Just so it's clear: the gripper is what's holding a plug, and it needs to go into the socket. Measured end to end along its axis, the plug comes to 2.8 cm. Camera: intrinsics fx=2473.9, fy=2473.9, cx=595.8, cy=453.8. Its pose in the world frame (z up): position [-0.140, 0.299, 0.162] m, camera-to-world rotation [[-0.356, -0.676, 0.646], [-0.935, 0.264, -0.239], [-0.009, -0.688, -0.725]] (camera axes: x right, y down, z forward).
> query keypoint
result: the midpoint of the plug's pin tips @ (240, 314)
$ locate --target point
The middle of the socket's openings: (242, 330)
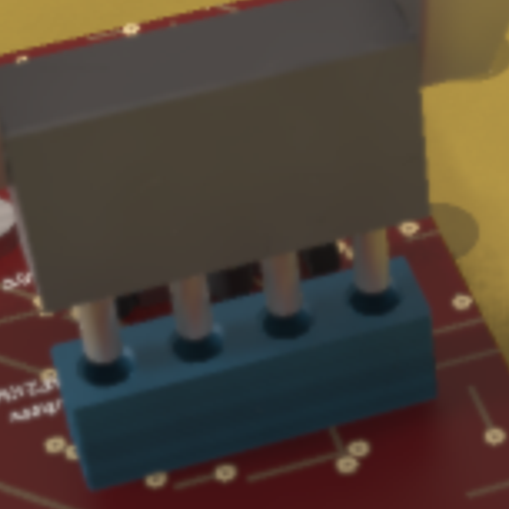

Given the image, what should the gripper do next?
It's lined up and straight, so guide it straight in.
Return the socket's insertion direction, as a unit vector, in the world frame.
[0.00, 0.00, -1.00]
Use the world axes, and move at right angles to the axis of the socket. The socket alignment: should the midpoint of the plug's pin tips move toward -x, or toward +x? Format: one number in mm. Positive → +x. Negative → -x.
-0.1
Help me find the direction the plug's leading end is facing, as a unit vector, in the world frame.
[0.00, 0.00, -1.00]
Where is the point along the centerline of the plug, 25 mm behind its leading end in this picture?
(204, 85)
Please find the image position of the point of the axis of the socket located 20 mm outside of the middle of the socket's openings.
(214, 152)
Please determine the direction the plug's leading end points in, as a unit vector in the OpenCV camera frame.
[0.01, 0.69, 0.73]
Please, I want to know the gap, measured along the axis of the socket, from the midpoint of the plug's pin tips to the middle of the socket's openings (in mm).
1.8 mm
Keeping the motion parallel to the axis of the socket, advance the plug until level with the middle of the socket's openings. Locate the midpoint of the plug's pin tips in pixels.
(242, 329)
